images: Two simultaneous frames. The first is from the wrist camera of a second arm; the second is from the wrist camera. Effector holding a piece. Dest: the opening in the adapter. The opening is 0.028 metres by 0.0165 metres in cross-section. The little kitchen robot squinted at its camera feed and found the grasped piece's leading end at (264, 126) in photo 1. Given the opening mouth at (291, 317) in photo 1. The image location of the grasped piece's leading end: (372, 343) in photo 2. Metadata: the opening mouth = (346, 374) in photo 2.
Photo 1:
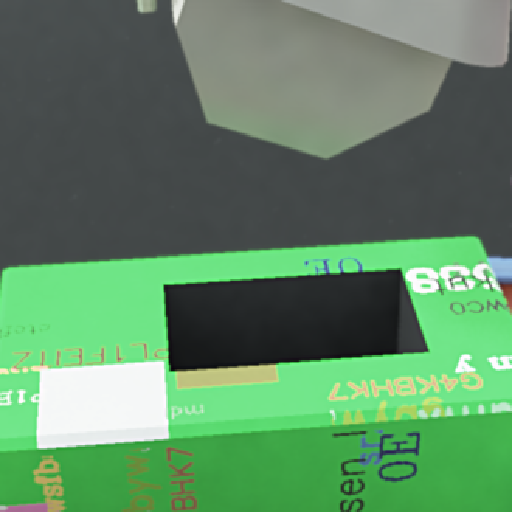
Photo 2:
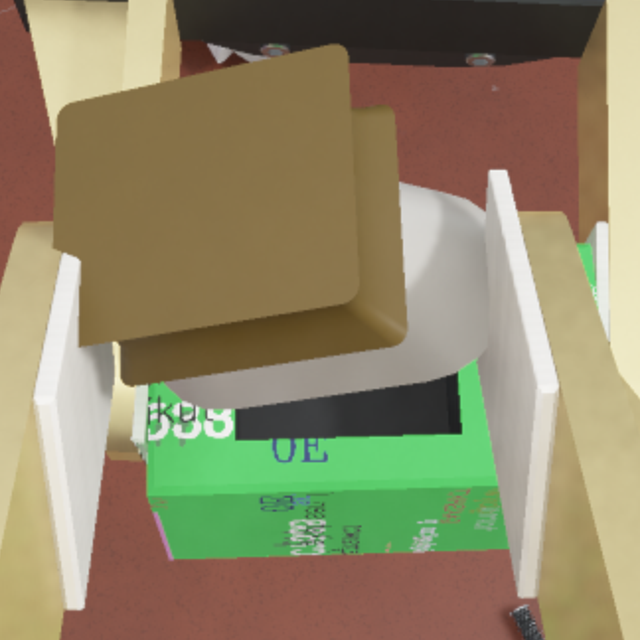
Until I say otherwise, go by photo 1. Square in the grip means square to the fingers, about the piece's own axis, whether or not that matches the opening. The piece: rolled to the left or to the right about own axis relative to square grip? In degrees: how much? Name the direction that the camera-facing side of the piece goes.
right, 1°
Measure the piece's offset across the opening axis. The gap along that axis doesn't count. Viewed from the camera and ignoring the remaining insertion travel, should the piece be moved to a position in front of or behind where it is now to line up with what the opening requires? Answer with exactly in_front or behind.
in_front
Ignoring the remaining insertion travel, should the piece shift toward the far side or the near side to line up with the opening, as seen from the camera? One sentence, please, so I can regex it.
It should shift toward the near side.
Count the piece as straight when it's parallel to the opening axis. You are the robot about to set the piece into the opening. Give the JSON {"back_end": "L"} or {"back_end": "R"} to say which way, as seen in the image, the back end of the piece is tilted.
{"back_end": "R"}
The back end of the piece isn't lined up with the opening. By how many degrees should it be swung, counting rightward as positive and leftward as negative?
-21°
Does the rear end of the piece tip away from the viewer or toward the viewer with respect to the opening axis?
away
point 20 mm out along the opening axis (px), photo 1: (291, 156)
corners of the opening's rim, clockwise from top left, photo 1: (162, 284), (401, 267), (430, 352), (168, 372)
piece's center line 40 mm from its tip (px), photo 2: (223, 217)
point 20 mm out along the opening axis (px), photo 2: (350, 314)
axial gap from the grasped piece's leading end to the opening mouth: 21.4 mm
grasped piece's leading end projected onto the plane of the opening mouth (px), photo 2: (366, 405)
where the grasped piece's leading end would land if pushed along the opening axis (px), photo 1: (267, 297)
